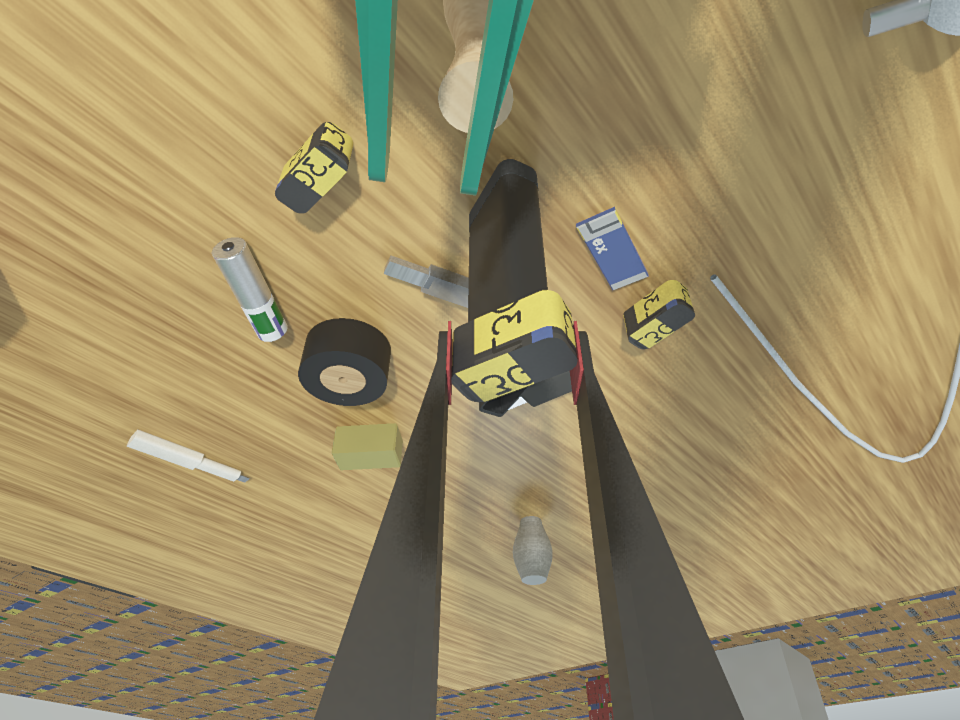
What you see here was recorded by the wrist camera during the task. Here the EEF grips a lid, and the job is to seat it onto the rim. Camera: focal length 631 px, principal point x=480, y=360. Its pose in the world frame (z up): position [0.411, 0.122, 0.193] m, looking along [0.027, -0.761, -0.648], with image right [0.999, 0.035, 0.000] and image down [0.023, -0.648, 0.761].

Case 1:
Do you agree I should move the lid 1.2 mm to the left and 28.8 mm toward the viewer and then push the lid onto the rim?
Not yet. That move goes the wrong way. Turn the lid 31.8° anticlockwise, as seen from its back end. Shift the lid 1.2 mm to the left and 28.8 mm away from the viewer. Then push it straight on.
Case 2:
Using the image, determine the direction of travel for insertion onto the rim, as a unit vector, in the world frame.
[0.00, 0.00, -1.00]
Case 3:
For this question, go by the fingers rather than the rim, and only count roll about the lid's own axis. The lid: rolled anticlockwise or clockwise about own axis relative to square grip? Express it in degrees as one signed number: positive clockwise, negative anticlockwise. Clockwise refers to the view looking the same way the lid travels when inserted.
-31.5
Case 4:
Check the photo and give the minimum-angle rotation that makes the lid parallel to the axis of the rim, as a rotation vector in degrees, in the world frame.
[0, 0, 0]
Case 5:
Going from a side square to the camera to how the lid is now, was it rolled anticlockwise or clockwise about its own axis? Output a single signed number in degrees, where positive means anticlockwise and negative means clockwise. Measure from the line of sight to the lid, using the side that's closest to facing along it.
+27.6
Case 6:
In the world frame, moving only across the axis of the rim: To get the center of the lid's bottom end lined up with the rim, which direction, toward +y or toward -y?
-y
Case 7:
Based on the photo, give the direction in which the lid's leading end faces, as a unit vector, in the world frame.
[0.00, 0.00, -1.00]
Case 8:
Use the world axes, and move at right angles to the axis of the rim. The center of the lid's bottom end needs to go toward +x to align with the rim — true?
yes
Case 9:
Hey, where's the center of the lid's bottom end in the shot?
x=511, y=324
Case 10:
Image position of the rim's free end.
x=509, y=391
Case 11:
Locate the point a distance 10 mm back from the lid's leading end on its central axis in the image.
x=512, y=353
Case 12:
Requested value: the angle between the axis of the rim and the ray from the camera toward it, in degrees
52.5
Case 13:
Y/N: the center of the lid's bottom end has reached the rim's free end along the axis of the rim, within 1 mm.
yes
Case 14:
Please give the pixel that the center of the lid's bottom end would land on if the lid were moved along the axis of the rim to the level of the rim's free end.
x=511, y=323
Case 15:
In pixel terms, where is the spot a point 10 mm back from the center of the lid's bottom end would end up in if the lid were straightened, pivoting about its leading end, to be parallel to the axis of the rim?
x=512, y=353
